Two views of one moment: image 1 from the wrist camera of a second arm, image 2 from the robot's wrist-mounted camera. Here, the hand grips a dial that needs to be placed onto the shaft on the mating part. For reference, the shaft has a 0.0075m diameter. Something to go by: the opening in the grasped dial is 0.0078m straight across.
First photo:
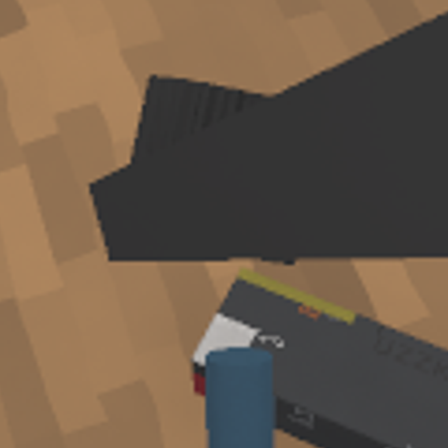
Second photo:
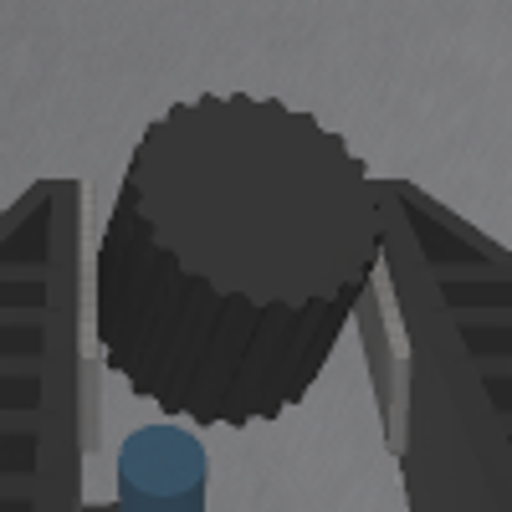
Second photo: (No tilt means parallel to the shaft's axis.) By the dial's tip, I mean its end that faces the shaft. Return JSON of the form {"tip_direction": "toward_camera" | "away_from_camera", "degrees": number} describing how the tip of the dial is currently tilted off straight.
{"tip_direction": "away_from_camera", "degrees": 9}

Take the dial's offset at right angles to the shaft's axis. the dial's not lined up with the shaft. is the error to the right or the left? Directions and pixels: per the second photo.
to the right

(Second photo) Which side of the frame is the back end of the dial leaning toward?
Right

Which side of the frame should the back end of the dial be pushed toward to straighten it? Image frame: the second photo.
Left

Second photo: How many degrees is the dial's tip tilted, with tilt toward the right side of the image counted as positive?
-13°

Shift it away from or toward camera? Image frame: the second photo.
Toward

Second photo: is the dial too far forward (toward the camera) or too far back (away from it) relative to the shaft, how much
too far back, 5.5 mm

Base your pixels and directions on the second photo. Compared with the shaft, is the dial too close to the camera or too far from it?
Too far
